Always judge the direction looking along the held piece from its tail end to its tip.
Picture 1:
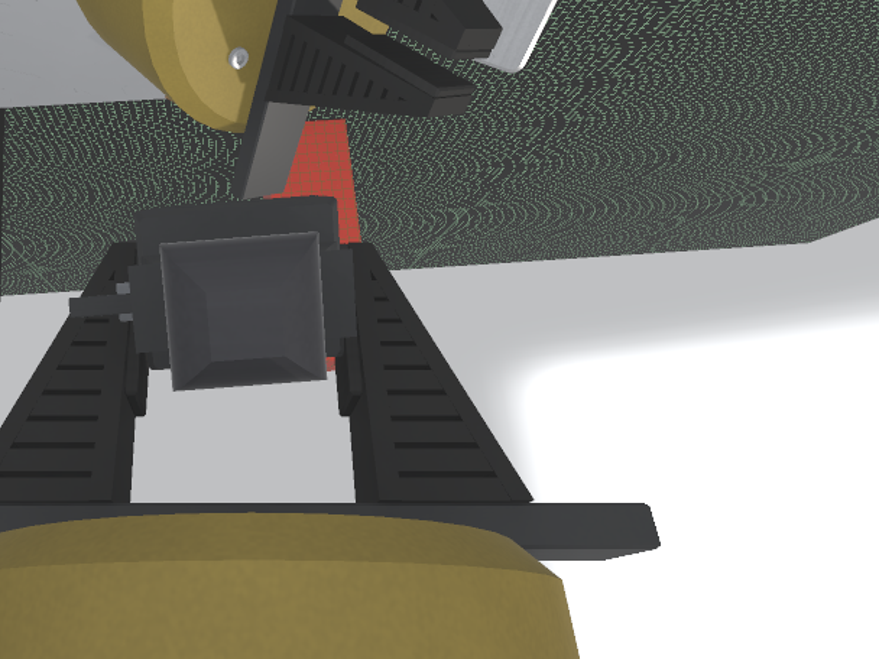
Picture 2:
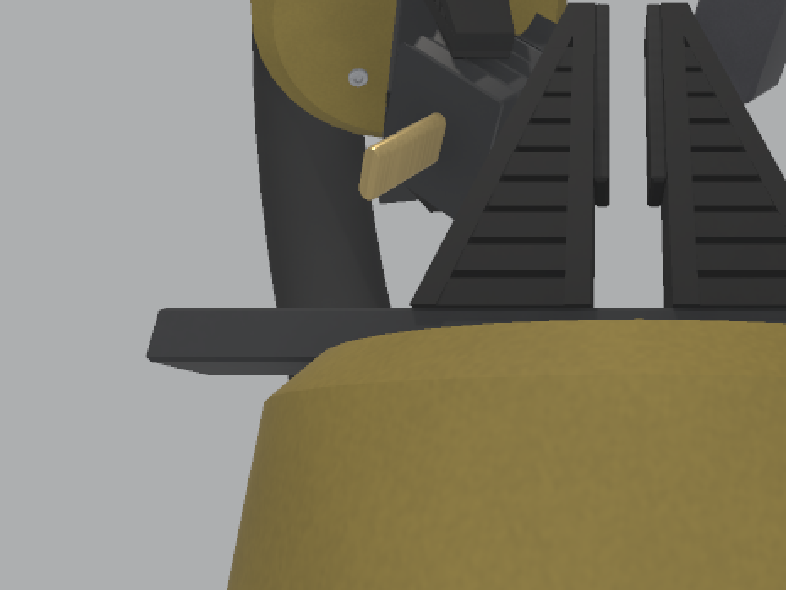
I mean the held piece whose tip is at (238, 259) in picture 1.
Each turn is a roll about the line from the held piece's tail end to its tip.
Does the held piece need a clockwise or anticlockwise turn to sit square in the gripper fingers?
Clockwise
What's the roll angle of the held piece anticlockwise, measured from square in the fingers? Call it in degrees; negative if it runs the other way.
+4.4
